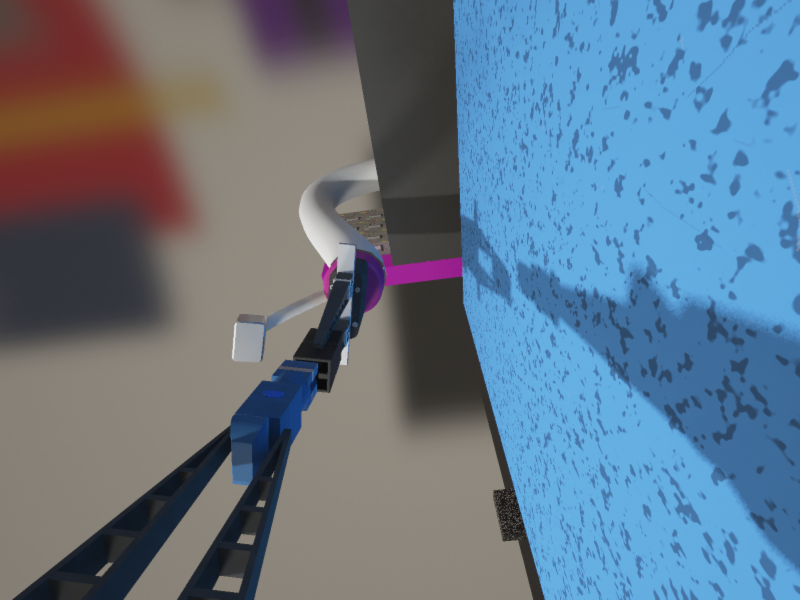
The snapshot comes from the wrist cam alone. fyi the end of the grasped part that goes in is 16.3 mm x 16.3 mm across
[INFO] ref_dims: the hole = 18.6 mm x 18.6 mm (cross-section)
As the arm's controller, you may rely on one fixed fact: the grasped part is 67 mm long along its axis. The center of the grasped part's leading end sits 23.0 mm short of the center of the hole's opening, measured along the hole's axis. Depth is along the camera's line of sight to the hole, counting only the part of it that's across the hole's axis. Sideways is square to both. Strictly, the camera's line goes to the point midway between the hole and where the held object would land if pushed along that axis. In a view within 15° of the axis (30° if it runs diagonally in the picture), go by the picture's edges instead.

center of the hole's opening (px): [311, 375]
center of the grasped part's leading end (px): [304, 371]
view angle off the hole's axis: 32.9°
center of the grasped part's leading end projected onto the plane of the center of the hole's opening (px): [315, 351]
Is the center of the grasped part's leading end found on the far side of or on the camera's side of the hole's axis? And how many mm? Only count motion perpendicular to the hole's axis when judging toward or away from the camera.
camera's side, 15 mm
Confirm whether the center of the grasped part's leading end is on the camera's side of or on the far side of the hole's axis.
camera's side
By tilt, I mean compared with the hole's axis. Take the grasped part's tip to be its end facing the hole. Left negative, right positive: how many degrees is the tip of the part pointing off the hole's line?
3.8°
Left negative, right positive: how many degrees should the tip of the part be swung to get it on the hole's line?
-3.8°
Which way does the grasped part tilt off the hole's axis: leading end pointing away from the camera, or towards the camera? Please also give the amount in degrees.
away, 1.2°
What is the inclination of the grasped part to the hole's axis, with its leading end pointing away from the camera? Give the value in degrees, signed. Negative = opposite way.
1.2
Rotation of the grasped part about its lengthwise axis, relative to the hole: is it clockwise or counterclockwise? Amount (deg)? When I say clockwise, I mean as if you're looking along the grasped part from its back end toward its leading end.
counterclockwise, 1.1°
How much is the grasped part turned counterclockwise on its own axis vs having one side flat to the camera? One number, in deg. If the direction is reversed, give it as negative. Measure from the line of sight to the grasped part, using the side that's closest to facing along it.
29.3
